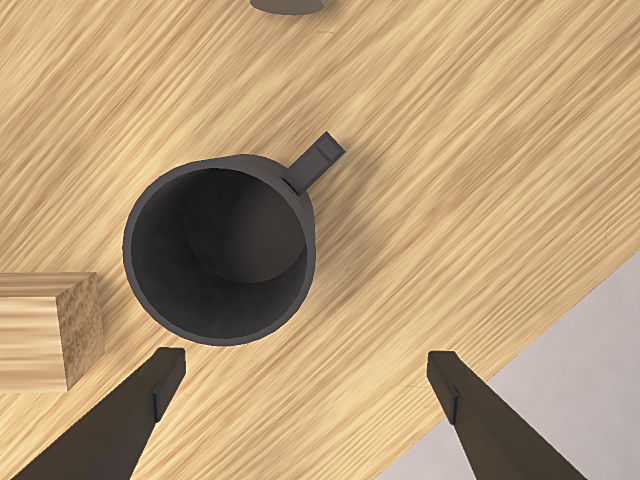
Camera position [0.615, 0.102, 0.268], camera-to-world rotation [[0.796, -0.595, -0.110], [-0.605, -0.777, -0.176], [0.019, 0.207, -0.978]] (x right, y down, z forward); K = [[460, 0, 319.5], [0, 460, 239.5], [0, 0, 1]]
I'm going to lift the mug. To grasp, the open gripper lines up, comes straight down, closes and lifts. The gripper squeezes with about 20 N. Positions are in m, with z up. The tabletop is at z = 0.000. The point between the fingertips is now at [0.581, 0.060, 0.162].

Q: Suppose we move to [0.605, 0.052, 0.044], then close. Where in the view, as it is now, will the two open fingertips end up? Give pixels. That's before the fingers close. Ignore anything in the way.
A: [296, 234] and [416, 237]

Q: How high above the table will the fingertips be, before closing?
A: 0.044 m

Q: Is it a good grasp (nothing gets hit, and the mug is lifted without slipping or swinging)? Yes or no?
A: Yes
